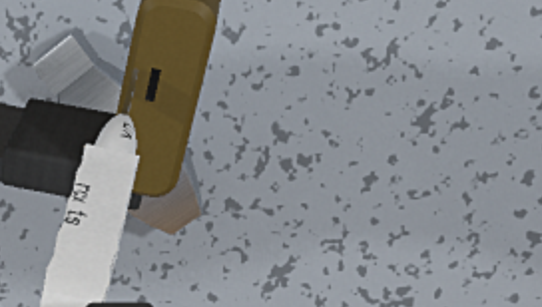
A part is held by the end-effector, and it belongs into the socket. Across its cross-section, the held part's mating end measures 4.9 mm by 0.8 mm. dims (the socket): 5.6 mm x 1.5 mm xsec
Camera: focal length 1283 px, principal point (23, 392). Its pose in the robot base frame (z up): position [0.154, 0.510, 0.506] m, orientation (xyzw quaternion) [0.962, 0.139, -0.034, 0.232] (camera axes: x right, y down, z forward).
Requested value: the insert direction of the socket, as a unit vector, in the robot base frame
[0.00, 0.24, -0.97]
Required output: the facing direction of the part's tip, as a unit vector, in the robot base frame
[0.00, 0.25, -0.97]
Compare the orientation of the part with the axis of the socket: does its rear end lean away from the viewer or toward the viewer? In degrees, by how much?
Away, 1°
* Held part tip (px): (133, 82)
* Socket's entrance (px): (152, 85)
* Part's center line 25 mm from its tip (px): (111, 162)
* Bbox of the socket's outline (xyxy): [144, 67, 161, 102]
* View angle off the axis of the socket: 26°
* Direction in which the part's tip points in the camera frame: [0.19, -0.64, 0.75]
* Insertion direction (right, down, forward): [0.18, -0.63, 0.76]
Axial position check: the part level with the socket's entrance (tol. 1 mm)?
Yes
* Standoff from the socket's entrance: 1 mm
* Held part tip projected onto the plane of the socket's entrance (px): (133, 81)
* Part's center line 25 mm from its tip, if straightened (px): (112, 160)
